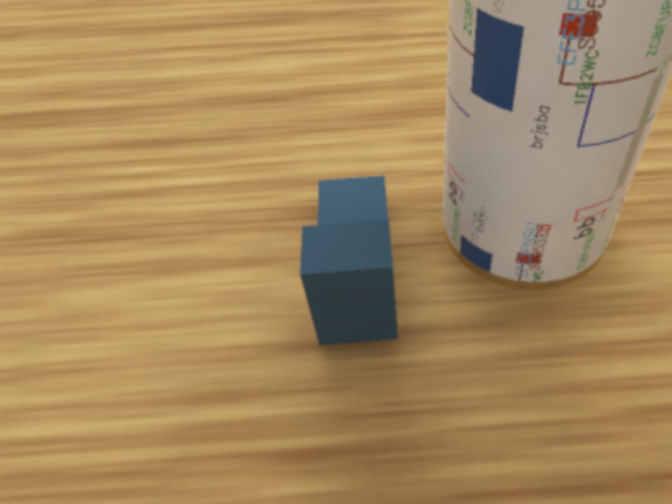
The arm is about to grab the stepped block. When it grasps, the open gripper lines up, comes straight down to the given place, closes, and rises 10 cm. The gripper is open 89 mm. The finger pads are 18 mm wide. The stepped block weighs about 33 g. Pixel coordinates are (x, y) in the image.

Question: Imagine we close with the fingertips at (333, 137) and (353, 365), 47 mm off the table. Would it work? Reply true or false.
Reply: false
